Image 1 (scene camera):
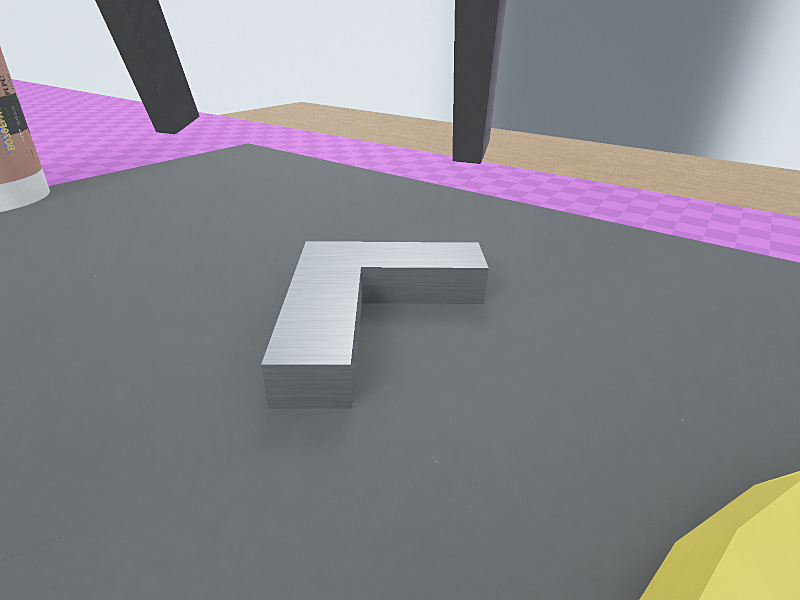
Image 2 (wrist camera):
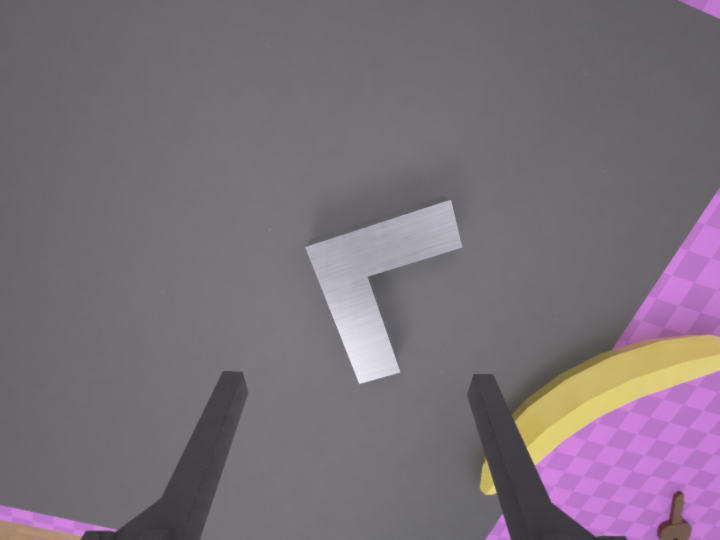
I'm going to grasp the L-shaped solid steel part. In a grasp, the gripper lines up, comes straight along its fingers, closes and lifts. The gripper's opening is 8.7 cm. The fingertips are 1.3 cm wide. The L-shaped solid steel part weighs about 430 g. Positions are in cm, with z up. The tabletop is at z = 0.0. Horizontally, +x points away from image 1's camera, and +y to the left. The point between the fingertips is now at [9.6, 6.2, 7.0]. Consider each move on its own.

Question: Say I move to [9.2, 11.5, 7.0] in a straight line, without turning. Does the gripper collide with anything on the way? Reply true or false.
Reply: false

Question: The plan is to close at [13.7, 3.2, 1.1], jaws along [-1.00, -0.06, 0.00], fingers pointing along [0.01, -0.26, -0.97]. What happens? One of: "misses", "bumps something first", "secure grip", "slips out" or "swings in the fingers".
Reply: secure grip
